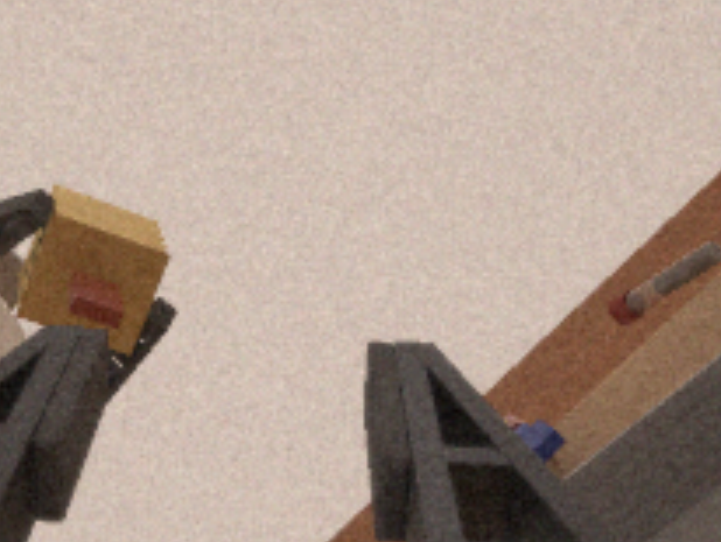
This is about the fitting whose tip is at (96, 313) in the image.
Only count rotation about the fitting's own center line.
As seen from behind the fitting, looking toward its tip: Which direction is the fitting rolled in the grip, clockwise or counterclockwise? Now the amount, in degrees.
23° clockwise
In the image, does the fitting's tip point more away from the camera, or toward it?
Toward
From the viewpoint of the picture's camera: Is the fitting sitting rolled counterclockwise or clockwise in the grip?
Counterclockwise
